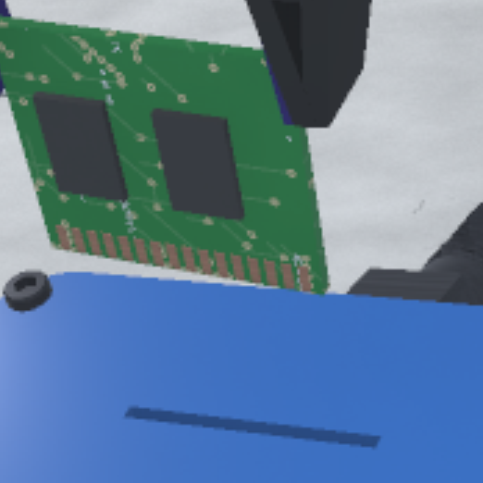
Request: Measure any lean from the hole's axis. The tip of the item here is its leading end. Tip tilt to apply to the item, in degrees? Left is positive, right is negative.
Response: -5°
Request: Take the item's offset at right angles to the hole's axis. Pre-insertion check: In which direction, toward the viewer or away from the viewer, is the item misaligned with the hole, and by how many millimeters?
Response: Away from the viewer, 1.5 mm
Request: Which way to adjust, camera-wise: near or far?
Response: Near.
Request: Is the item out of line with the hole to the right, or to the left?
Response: left
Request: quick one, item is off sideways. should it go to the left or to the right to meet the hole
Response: to the right
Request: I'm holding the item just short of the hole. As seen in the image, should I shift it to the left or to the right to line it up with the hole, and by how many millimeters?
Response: To the right, 0.7 mm
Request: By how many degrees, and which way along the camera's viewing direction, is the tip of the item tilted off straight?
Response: 4° away from the camera
